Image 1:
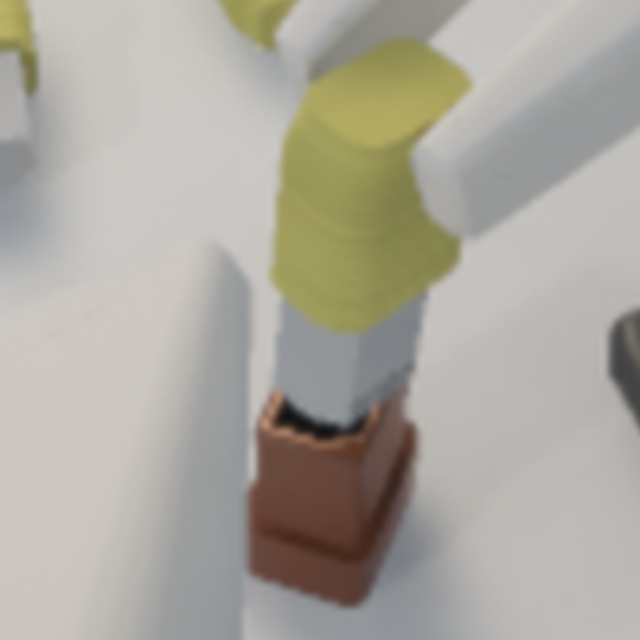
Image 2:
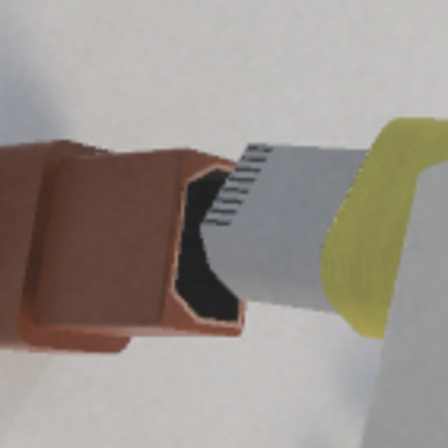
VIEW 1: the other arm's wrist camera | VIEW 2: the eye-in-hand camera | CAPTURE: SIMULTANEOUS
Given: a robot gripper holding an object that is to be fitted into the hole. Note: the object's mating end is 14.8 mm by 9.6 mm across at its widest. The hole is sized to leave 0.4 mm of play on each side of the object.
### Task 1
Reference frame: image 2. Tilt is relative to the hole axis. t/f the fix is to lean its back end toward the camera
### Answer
false
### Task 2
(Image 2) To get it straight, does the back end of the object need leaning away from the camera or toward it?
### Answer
Away from the camera
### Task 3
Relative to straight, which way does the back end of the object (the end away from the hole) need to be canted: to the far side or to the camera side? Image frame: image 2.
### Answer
Far side
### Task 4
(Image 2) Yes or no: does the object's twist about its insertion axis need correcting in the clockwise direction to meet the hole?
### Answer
No
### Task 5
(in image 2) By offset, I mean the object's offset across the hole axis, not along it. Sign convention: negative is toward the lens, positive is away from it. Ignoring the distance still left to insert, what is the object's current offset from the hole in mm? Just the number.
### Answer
-2
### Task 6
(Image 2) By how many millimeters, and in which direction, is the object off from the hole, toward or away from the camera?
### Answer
2 mm toward the camera
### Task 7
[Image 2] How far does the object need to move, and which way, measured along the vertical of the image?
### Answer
3 mm toward the bottom
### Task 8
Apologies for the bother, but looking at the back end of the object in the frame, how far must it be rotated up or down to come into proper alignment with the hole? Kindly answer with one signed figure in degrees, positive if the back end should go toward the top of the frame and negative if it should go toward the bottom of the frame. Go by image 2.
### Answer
+6°
